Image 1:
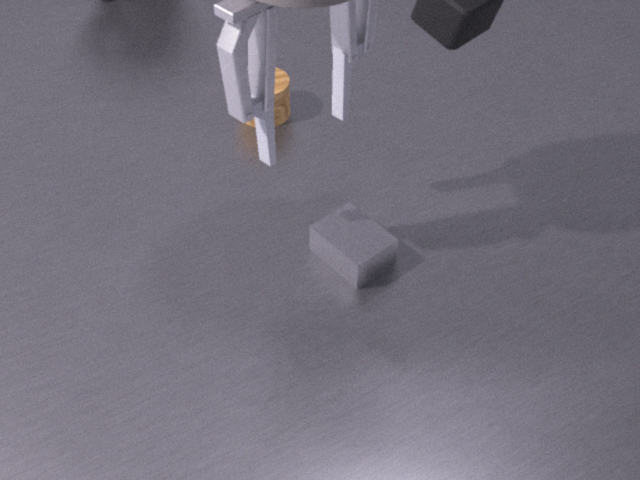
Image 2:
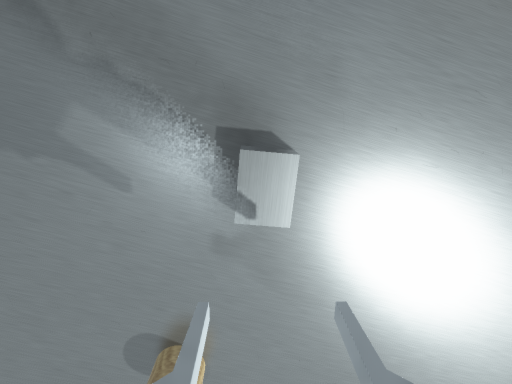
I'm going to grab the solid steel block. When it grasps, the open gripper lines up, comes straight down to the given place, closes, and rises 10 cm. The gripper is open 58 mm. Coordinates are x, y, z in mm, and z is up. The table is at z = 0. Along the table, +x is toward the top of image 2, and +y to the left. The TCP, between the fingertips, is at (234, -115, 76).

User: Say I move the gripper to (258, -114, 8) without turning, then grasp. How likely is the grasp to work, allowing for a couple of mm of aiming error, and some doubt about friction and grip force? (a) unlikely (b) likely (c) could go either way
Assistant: b

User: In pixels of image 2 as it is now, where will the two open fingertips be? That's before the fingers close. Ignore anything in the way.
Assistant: (221, 211) and (307, 211)

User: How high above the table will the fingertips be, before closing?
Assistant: 8 mm
